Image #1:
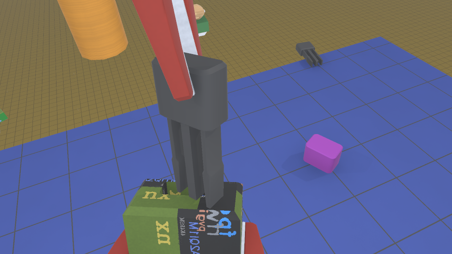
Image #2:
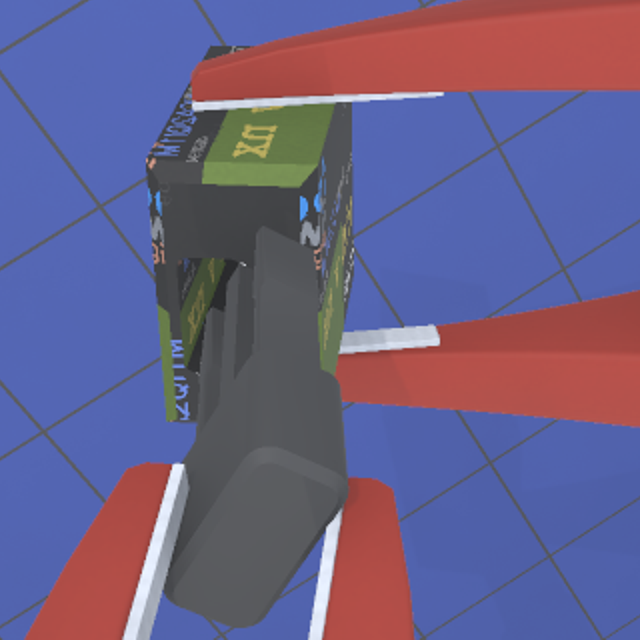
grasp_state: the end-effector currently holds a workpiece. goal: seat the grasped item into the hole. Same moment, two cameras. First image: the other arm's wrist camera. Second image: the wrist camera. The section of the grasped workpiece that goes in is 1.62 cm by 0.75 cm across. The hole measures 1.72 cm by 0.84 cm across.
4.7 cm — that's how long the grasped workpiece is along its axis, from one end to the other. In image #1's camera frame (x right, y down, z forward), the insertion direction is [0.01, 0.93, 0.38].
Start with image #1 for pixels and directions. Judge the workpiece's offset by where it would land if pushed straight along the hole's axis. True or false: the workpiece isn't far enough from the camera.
True
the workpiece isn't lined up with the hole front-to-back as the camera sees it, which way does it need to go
back, away from the camera
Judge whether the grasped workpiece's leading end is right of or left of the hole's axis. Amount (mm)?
right, 5.2 mm
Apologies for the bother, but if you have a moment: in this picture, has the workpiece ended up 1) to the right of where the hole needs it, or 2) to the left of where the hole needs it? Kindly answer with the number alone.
1
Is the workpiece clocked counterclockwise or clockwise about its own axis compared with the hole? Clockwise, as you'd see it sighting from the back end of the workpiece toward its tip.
clockwise
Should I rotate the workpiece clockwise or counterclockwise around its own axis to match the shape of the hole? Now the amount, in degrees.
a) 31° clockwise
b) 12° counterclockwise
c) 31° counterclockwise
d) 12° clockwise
c
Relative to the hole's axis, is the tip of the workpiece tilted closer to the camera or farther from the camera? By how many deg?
farther, 8°
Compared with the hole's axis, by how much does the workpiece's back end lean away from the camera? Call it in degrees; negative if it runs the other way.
-8
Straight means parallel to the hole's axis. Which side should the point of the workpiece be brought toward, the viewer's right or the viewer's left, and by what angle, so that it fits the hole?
The viewer's left, 2°
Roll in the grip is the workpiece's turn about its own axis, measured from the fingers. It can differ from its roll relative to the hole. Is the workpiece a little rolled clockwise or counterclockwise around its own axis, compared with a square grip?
clockwise
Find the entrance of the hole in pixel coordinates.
(184, 188)
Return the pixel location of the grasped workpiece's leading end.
(200, 193)
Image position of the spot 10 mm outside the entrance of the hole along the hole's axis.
(183, 164)
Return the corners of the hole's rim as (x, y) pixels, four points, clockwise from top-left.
(164, 181), (209, 183), (206, 196), (158, 194)
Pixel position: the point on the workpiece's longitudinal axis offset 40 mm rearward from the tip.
(190, 84)
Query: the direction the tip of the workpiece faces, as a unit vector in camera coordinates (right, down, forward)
[0.02, 0.86, 0.51]
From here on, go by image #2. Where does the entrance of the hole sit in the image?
(212, 316)
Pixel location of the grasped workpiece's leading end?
(260, 283)
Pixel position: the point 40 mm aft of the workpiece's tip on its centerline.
(255, 497)
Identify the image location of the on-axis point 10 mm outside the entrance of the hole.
(196, 360)
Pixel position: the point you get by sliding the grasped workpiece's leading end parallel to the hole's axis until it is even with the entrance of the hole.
(263, 271)
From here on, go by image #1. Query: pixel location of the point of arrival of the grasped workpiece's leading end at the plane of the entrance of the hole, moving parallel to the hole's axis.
(200, 200)
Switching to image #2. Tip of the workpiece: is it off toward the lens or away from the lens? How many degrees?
Away from the lens, 3°
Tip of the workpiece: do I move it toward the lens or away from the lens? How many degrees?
Toward the lens, 3°
